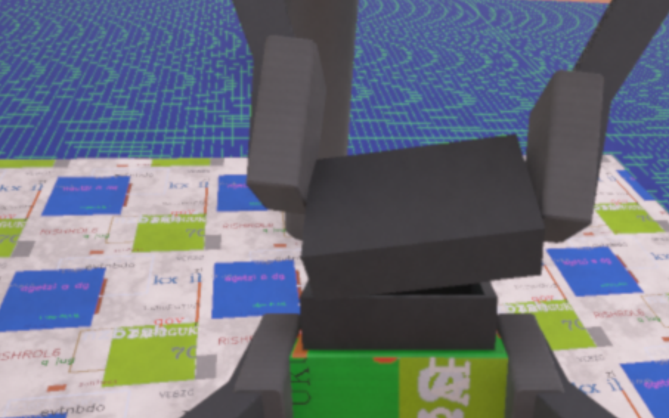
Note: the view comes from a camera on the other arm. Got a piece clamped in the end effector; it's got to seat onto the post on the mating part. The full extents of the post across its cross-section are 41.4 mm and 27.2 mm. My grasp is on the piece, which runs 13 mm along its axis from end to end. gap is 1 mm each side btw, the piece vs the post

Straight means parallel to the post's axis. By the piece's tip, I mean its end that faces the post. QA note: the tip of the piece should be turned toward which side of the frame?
Left
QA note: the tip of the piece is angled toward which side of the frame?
Right
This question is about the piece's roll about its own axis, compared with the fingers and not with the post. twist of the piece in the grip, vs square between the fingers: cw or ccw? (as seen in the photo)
ccw
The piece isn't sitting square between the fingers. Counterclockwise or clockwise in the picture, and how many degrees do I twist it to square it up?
Clockwise, 6.3°
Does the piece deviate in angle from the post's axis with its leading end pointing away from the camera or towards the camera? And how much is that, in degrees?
28.8° away
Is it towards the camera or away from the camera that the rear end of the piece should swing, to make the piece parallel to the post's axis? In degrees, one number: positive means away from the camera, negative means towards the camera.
28.8
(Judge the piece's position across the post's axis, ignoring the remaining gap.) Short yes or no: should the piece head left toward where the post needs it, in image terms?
Yes
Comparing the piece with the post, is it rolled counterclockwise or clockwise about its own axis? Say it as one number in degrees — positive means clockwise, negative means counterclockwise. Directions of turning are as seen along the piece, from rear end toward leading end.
0.0
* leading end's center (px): (422, 237)
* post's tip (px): (398, 278)
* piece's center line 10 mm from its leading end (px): (417, 201)
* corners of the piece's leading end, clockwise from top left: (323, 204), (515, 180), (541, 276), (315, 302)
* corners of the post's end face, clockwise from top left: (316, 262), (481, 262), (498, 297), (299, 297)
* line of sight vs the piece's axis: 48.2°
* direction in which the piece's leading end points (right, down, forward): [0.13, 0.67, 0.73]
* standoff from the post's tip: 10.4 mm
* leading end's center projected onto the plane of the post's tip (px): (422, 282)
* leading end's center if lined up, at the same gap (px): (398, 233)
